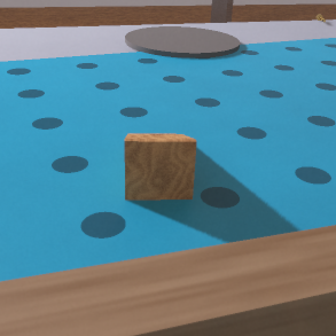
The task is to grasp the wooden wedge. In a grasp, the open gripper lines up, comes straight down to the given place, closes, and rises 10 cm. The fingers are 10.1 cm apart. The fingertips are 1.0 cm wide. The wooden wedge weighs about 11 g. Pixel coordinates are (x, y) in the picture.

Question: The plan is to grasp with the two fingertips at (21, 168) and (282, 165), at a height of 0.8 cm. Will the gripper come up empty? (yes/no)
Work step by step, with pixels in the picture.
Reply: Way in: clear.
The fingers overlap it by 1.5 cm from their tips.
Width at the pads: 2.4 cm
Once gripped, the pads press on it head-on.
Weight: about 11 g
Center of mass: (157, 155), 0.8 cm horizontally from the middle of where it's gripped
The pads can hold that.
Answer: no
